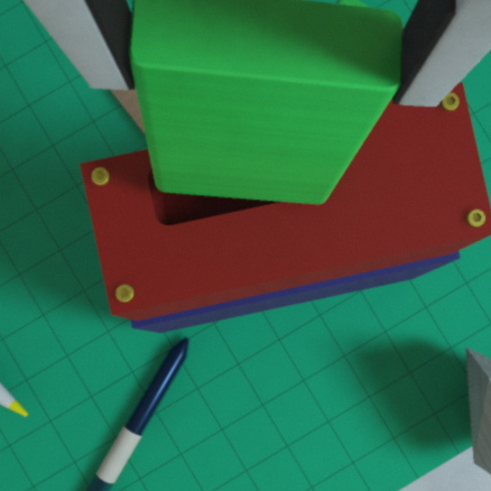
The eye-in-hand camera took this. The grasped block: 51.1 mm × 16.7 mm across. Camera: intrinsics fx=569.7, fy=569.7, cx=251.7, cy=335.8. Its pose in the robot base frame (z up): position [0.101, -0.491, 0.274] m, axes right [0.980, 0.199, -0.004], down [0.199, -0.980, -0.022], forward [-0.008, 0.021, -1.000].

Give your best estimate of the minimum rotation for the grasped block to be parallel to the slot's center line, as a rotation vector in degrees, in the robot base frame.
[6, -4, 0]
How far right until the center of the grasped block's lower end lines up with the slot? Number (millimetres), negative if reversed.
-2.0
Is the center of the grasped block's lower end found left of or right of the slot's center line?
Right
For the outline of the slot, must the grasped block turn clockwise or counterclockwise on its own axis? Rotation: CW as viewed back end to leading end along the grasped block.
Counterclockwise
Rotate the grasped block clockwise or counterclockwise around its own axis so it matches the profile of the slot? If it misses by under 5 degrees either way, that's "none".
Counterclockwise
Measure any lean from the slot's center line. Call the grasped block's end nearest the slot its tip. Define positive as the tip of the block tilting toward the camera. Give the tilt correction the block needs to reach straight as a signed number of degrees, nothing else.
-4
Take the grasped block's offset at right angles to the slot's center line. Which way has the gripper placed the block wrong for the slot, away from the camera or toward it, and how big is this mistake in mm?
Away from the camera, 0.9 mm.
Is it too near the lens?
No
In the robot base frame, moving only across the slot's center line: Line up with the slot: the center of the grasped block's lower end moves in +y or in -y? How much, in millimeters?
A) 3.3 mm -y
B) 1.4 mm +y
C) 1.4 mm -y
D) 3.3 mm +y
C
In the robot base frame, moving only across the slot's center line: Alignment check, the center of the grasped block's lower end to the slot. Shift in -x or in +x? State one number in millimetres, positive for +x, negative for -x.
-1.6
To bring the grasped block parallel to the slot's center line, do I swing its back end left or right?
Left
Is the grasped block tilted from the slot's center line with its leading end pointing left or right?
Left
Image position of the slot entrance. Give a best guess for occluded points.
(237,179)
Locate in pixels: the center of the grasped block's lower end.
(243,171)
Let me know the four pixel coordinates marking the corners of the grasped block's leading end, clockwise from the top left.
(160,139), (327,154), (325,203), (156,190)
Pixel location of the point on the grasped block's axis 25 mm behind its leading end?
(250,133)
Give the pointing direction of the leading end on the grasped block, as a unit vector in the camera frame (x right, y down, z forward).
[-0.09, 0.11, 0.99]
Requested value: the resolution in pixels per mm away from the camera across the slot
3.3
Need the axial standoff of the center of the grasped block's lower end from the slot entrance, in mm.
4.2
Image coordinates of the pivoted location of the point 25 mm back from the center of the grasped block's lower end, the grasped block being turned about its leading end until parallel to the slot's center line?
(241,141)
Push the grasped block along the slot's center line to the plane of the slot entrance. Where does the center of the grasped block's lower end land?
(243,176)
